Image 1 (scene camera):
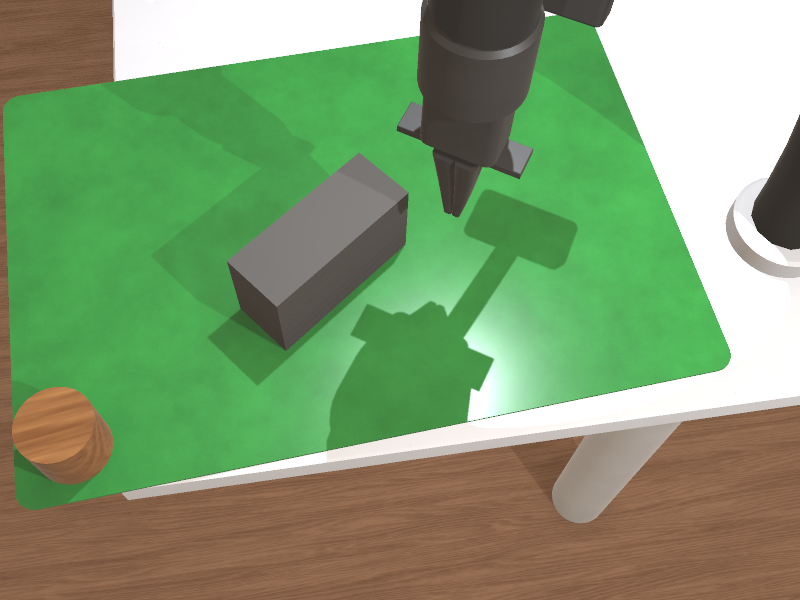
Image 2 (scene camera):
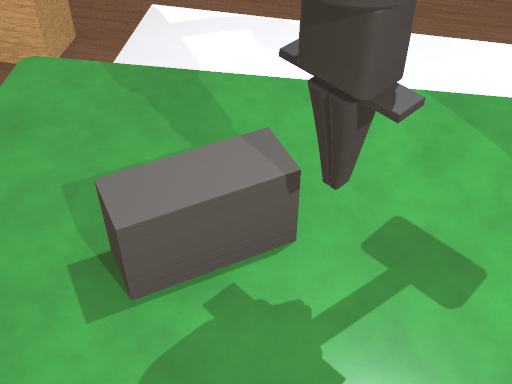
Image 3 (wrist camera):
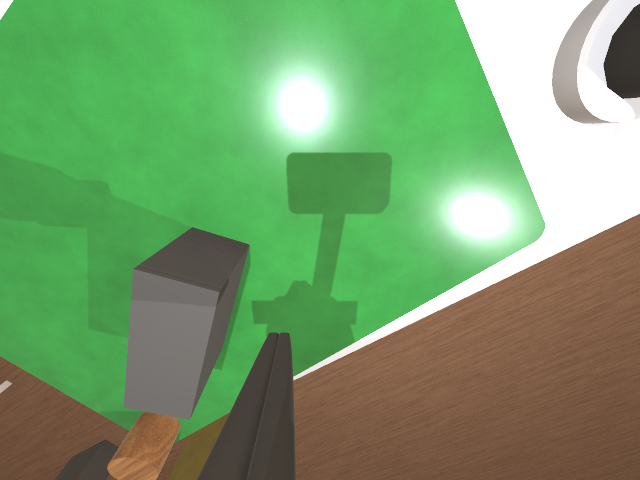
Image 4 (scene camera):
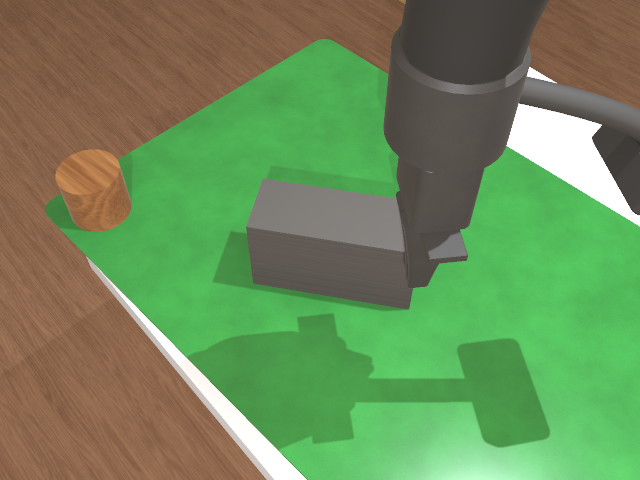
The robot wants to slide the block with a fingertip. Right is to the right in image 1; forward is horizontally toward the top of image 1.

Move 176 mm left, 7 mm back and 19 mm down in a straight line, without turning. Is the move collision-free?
Yes.
